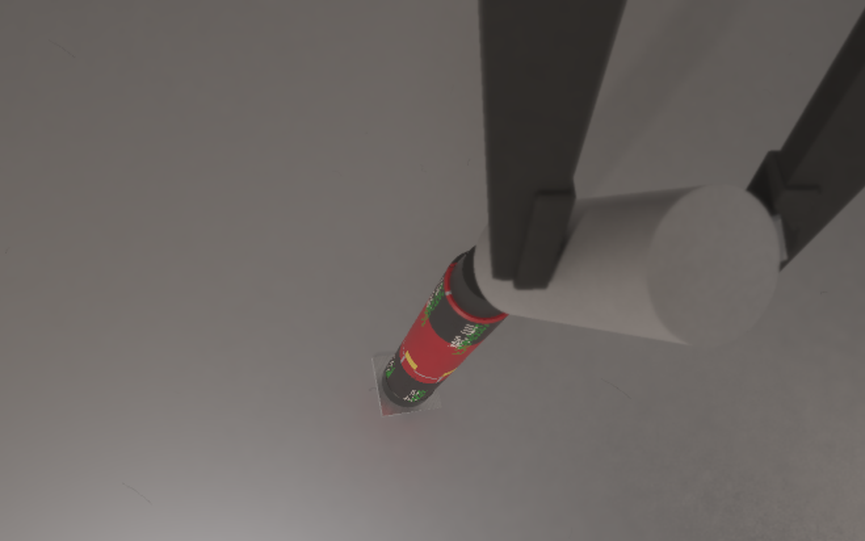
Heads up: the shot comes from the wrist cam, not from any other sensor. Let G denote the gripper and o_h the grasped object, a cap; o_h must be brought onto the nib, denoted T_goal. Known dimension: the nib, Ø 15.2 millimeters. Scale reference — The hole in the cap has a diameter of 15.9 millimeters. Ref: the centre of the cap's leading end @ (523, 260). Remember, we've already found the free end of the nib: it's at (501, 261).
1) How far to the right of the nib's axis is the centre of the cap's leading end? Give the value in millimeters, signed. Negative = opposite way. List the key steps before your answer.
Leading end at (523, 260), nib at (501, 261)
Gap along the axis ≈ 23.0 mm
Pushed straight on, it lands at (487, 302)
Its miss has a component of 15.8 px to the left
Scale that way ≈ 4.81 px/mm
Offset = 15.8 / 4.81 = 3.3 mm
Answer: -3.3
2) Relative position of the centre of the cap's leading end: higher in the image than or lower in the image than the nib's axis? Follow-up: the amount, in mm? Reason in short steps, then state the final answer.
Leading end at (523, 260), nib at (501, 261)
Gap along the axis ≈ 23.0 mm
Pushed straight on, it lands at (487, 302)
Its miss has a component of 42.2 px toward the bottom of the picture
Scale that way ≈ 4.7 px/mm
Offset = 42.2 / 4.7 = 9.0 mm
Answer: 9.0 mm lower
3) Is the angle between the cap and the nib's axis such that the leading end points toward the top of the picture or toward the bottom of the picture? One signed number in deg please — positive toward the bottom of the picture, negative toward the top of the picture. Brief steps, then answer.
Leading end at (523, 260)
30 mm back along its center line: (628, 264)
If it were straight, that would be at (592, 180)
The difference has a component of 74.3 px toward the bottom of the picture
At about 6.87 px/mm, that's 74.3 / 6.87 = 10.8 mm
Its back end leans asin(10.8 / 30) = 21° that way, so its leading end points toward the top of the picture
Answer: -21
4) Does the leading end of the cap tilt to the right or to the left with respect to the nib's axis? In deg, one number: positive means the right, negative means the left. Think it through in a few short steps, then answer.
Leading end at (523, 260)
30 mm back along its center line: (628, 264)
If it were straight, that would be at (592, 180)
The difference has a component of 39.7 px to the right
At about 7.02 px/mm, that's 39.7 / 7.02 = 5.7 mm
Its back end leans asin(5.7 / 30) = 11° that way, so its leading end points to the left
Answer: -11
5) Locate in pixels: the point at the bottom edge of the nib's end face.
(502, 271)
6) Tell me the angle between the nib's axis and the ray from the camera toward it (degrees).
27
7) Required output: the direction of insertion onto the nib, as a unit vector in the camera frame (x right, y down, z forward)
[-0.12, 0.21, 0.97]
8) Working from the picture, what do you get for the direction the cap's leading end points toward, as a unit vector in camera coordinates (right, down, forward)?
[-0.30, -0.17, 0.94]
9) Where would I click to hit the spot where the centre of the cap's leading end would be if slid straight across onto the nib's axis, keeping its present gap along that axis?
(539, 213)
